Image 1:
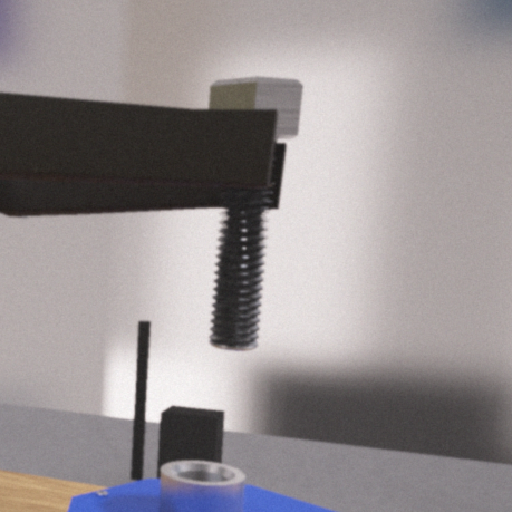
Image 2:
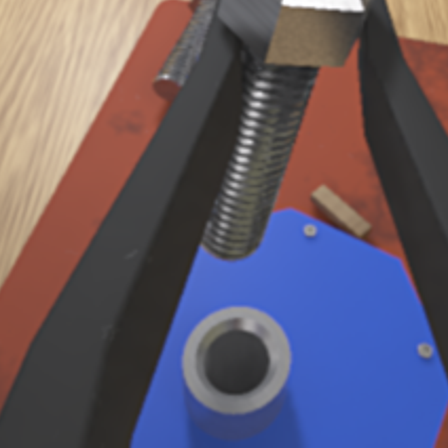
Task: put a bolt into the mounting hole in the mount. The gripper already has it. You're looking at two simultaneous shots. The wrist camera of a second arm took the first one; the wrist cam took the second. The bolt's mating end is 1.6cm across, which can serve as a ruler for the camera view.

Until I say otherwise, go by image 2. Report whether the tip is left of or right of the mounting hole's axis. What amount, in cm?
0.34 cm left

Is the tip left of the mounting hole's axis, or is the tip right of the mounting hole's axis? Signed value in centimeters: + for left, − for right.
0.34

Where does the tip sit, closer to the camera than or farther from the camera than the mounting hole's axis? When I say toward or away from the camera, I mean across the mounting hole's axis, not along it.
Farther

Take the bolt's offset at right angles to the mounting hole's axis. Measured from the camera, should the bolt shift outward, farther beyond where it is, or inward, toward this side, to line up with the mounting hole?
Inward

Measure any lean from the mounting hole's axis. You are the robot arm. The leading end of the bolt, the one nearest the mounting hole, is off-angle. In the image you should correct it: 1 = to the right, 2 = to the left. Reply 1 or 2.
1

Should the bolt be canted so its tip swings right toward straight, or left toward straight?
Right

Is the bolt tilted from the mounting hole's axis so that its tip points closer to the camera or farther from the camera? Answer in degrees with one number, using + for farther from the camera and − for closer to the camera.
-2

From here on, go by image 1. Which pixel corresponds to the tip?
(232, 345)

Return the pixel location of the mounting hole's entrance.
(202, 472)

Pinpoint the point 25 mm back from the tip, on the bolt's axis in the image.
(239, 266)

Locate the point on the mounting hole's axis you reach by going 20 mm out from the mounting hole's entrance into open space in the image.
(206, 411)

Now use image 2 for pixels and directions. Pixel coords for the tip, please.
(229, 233)

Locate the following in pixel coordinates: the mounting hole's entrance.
(237, 357)

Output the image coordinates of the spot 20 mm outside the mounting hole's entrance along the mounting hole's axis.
(239, 313)

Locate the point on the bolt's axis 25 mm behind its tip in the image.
(251, 158)

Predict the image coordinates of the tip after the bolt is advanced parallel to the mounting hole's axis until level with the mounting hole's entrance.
(225, 332)

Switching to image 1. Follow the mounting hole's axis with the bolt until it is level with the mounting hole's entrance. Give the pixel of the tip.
(224, 472)
